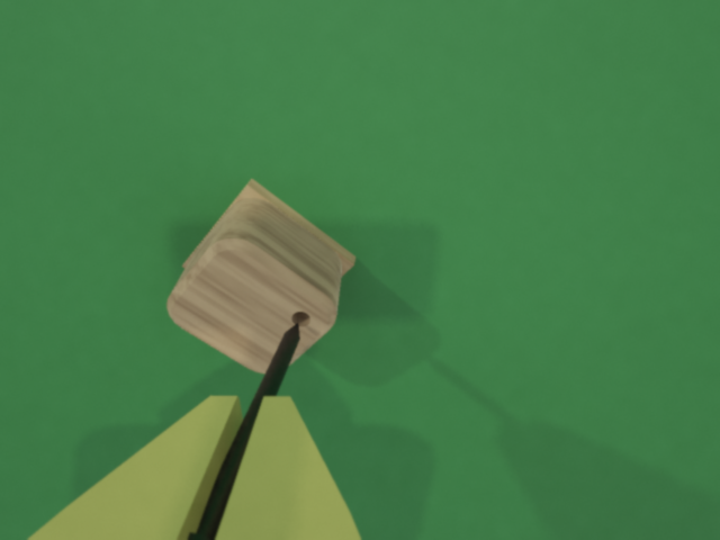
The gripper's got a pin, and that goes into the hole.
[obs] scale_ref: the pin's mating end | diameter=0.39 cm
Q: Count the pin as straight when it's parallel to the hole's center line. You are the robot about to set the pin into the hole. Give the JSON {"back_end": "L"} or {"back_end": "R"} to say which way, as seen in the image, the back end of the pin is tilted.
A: {"back_end": "L"}
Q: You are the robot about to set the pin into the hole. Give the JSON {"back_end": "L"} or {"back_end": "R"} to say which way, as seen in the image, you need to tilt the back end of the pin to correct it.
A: {"back_end": "R"}
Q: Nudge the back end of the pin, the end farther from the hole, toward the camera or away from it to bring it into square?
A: Away from it
